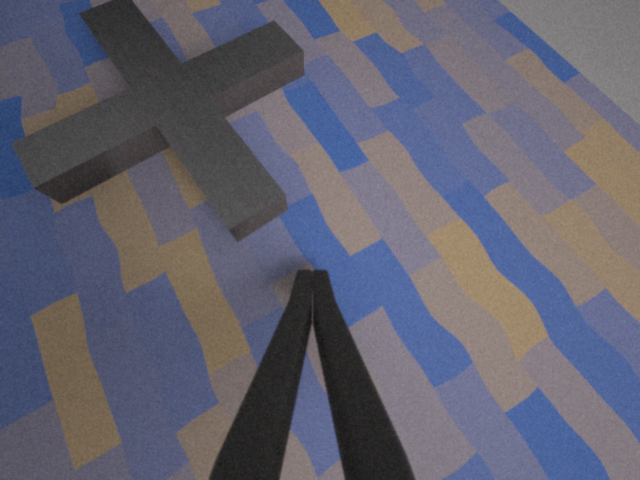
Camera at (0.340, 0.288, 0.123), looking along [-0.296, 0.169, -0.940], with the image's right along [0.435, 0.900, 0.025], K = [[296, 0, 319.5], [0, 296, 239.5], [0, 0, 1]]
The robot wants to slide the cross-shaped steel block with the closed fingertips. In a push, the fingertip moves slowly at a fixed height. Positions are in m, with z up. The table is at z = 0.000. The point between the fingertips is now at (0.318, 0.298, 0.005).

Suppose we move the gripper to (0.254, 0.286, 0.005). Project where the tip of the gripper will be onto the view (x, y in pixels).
(228, 170)

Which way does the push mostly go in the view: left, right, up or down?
up

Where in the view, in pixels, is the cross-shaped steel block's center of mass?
(176, 104)

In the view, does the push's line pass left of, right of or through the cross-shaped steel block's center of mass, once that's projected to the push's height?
Through it

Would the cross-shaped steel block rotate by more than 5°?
No

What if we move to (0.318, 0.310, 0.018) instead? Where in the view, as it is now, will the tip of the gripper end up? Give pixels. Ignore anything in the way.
(342, 261)
